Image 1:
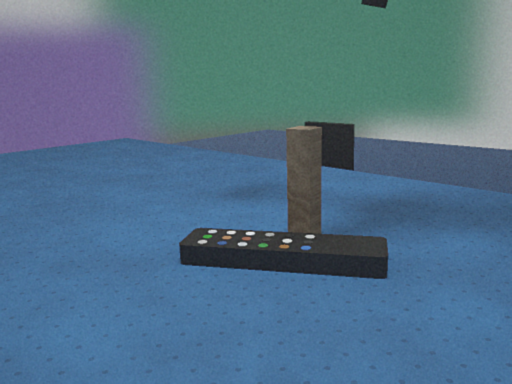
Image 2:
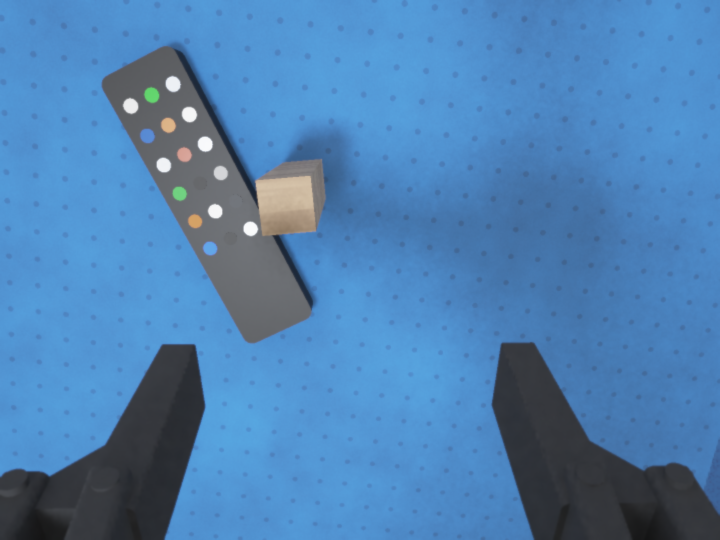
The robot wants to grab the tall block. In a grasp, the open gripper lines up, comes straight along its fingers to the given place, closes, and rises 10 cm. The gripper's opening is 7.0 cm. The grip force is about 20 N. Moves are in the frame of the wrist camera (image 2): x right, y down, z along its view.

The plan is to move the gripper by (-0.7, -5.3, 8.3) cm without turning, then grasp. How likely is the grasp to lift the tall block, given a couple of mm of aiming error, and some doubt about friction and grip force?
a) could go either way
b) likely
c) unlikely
a
